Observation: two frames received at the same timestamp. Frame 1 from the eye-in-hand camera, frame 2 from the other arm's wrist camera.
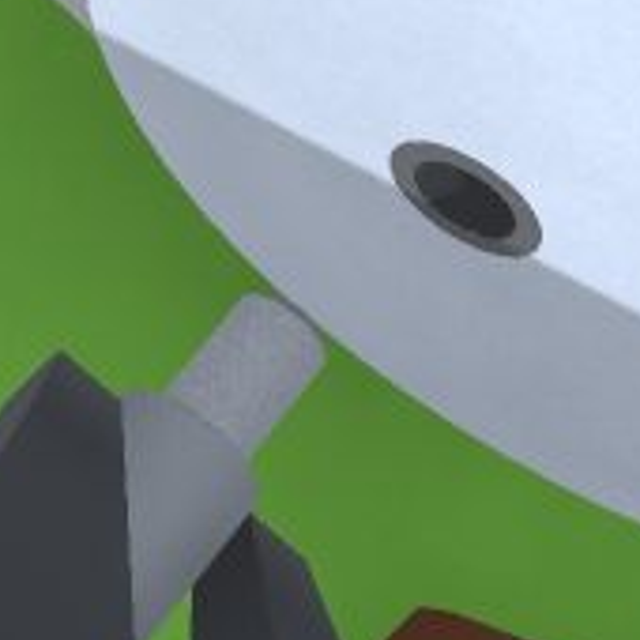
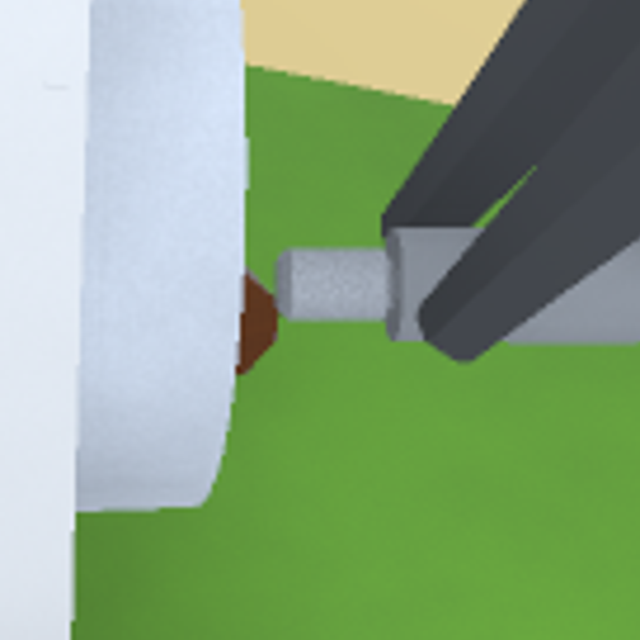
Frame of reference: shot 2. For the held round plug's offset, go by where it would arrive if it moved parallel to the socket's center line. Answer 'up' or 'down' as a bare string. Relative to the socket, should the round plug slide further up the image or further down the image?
up

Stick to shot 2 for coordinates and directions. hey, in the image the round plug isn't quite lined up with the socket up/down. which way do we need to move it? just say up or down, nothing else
up

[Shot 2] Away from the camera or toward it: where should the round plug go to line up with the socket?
Toward it

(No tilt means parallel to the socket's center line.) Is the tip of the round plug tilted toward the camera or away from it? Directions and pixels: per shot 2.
away

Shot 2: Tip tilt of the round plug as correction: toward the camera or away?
As correction, the tip should be tilted 4° toward the camera.

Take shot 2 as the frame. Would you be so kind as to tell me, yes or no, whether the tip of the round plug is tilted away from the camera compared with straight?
Yes
